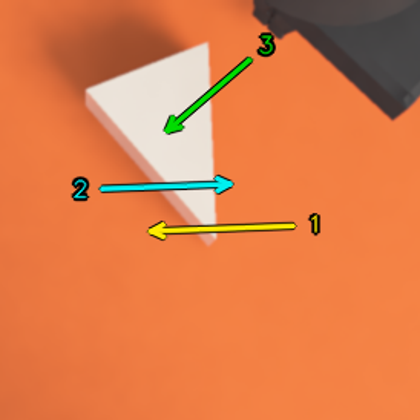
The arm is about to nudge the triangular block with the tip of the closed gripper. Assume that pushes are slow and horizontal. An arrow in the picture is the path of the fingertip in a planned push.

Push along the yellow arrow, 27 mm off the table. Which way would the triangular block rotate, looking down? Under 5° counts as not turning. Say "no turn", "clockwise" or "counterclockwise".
clockwise
